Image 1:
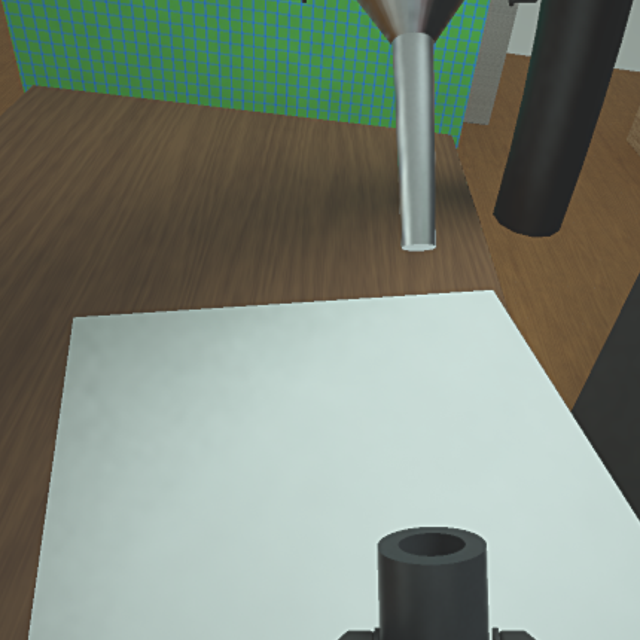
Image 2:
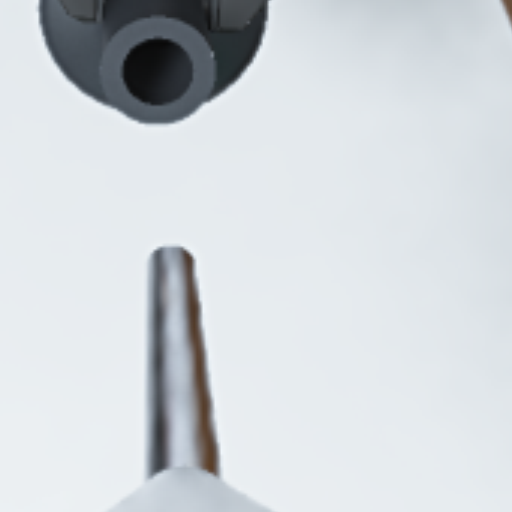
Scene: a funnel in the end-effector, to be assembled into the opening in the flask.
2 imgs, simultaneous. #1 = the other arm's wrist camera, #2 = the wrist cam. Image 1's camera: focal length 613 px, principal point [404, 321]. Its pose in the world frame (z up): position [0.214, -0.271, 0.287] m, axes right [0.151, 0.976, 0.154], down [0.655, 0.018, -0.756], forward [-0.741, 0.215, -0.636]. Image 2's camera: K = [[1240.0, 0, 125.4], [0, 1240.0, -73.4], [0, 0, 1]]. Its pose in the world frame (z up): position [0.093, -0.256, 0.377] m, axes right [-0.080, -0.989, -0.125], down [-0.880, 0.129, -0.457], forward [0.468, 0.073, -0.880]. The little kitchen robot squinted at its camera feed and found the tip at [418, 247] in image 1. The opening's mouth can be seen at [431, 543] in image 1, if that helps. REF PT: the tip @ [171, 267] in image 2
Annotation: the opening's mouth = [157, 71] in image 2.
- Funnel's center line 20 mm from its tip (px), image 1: [415, 137]
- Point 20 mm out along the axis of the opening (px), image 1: [428, 423]
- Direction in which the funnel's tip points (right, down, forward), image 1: [0.03, 1.00, -0.07]
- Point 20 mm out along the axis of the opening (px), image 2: [161, 122]
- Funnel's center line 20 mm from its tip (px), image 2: [177, 375]
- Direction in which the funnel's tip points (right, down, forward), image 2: [0.00, -0.30, 0.95]
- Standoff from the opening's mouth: 50.3 mm
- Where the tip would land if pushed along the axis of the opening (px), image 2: [159, 104]
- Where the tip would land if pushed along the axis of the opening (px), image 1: [426, 533]
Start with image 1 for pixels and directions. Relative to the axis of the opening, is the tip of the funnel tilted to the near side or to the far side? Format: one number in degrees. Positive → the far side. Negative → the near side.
-3
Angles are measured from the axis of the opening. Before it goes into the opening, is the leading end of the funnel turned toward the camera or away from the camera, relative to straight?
toward
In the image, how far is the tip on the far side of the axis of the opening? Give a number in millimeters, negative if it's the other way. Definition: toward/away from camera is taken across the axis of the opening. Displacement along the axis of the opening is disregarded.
5.5
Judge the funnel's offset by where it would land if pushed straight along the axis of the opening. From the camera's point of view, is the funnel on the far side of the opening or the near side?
The far side
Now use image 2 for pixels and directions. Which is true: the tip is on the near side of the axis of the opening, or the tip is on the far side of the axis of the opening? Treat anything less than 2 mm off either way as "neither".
Far side
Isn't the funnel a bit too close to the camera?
No
